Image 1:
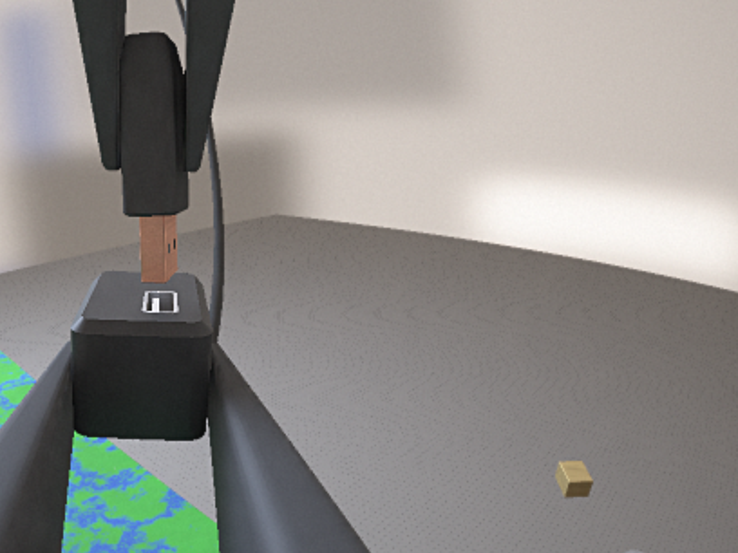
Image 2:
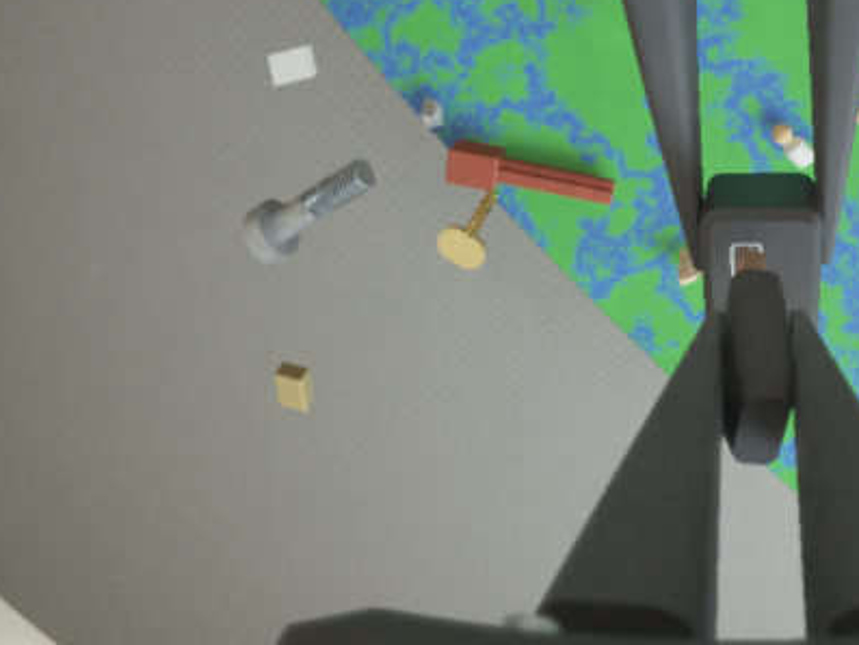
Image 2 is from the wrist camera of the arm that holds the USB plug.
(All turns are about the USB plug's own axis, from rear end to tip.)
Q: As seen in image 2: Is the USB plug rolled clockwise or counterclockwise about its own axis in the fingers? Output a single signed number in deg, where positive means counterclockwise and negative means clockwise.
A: -11
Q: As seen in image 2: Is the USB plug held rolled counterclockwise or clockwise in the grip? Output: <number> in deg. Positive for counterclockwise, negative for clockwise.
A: -11
